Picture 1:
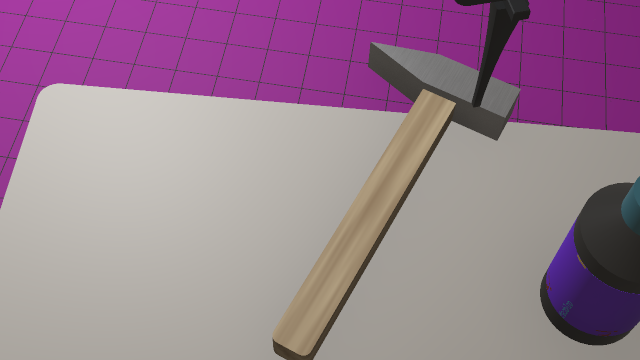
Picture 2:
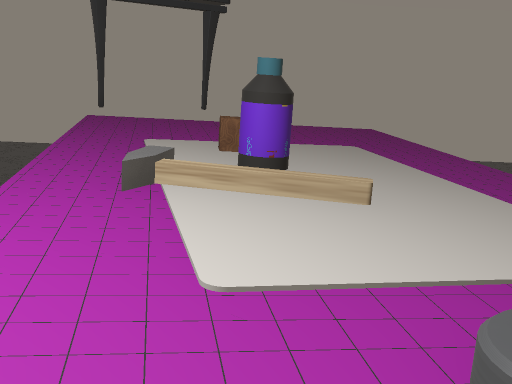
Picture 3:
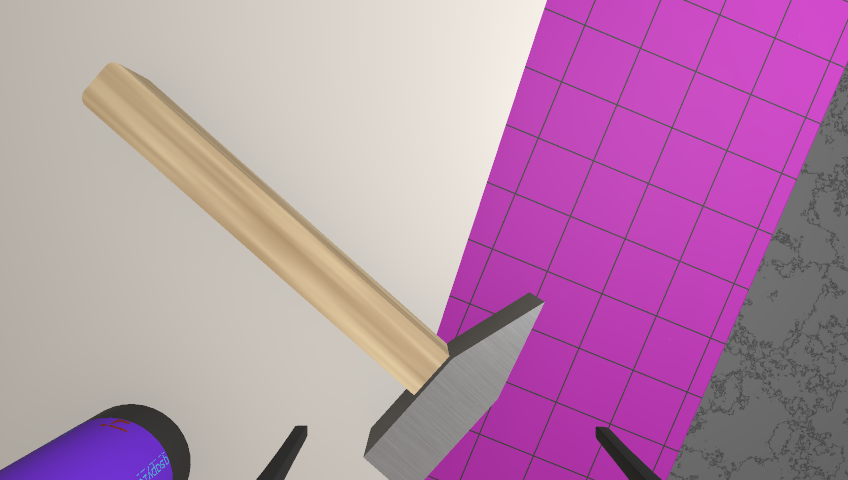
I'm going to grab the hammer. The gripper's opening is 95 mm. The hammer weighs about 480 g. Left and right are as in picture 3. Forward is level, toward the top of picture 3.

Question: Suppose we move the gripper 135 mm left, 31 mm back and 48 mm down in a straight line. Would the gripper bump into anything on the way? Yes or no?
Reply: Yes
